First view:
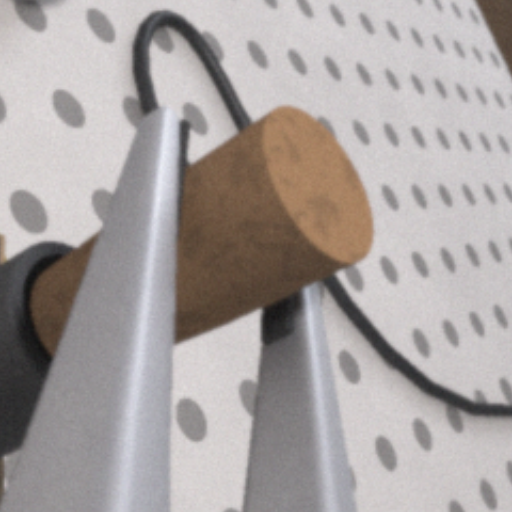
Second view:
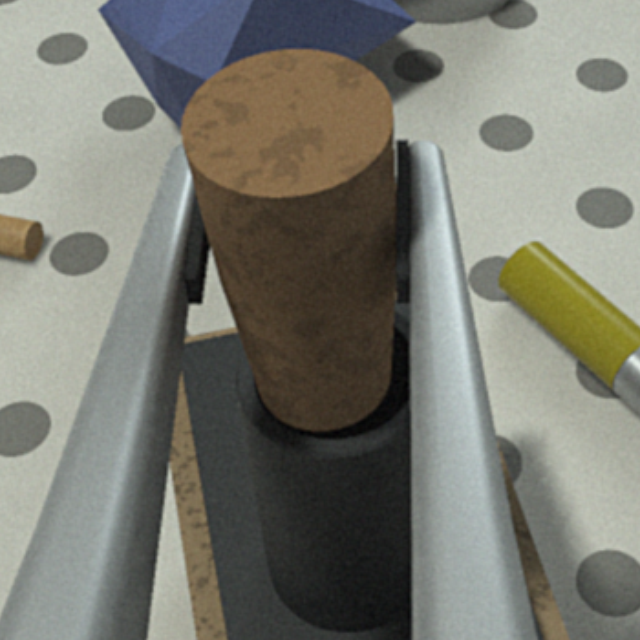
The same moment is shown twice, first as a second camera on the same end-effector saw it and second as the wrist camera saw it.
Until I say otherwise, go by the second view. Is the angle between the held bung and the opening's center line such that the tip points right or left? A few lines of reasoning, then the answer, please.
Tip at (324, 373)
30 mm back along its center line: (299, 199)
If it were straight, that would be at (306, 193)
The difference has a component of 8.2 px left
At about 10.08 px/mm, that's 8.2 / 10.08 = 0.8 mm
Its back end leans asin(0.8 / 30) = 2° that way, so its tip points right
So: right

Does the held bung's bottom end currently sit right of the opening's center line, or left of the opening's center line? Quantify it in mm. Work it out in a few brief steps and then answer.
Tip at (324, 373), opening at (335, 370)
Gap along the axis ≈ 1.5 mm
Pushed straight in, it lands at (324, 381)
Its miss has a component of 11.6 px left
Scale that way ≈ 8.53 px/mm
Offset = 11.6 / 8.53 = 1.4 mm
So: left, 1.4 mm

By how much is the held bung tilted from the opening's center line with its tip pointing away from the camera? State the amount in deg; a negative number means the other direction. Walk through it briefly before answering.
If it were straight, the held bung would be seen about 37° from end-on
It's seen about 35° from end-on
Its back end leans 37 - 35 = 2° toward the camera, so its tip points away from the camera
So: 2

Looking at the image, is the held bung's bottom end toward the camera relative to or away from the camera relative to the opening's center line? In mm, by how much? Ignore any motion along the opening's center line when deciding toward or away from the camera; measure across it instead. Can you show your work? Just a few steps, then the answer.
The second view: tip at (324, 373), opening at (335, 370)
The first view: tip at (78, 320), opening at (79, 320)
Let g be the gap along the axis, d the offset away from the second view's camera, and s the offset to the right in the second view
s ≈ -1.4 mm
In the second view it looks -0.3 mm out along the axis: 0.6 g + 0.8 d + 0.01 s = -0.3
In the first view it looks 0.0 mm across the axis (down is positive): -0.69 d + 0.72 s = 0.0
Solving: g = 1.5 mm, d = -1.5 mm
So: toward, 1.5 mm

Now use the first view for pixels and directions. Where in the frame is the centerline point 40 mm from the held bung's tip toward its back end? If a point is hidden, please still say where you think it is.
(314, 187)

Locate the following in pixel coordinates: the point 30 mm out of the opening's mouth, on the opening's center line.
(250, 224)

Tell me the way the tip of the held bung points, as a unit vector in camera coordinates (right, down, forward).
[-0.77, 0.42, 0.48]

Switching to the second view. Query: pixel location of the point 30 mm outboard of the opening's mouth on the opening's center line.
(320, 192)

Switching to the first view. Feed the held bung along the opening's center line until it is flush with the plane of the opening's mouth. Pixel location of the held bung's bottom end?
(70, 324)

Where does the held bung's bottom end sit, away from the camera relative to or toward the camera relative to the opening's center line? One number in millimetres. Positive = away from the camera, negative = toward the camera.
-2.0

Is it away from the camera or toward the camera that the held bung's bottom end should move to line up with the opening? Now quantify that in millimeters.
away, 2.0 mm

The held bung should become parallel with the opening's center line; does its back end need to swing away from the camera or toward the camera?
away

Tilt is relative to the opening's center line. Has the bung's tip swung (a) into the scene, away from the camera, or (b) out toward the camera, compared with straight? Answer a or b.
a
